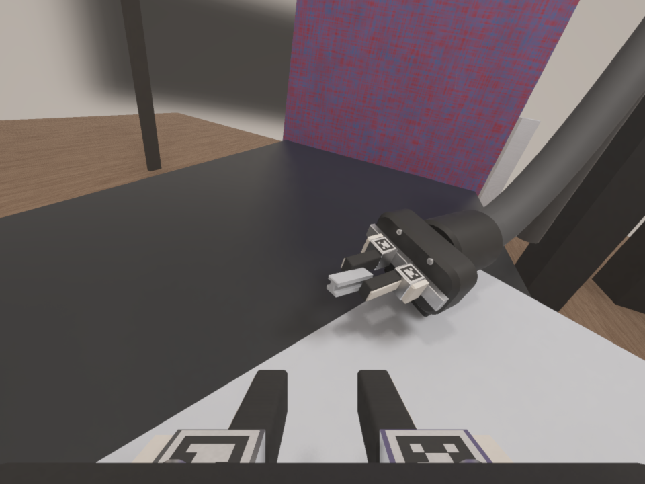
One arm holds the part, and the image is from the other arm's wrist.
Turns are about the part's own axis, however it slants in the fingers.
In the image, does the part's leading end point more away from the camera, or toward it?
toward
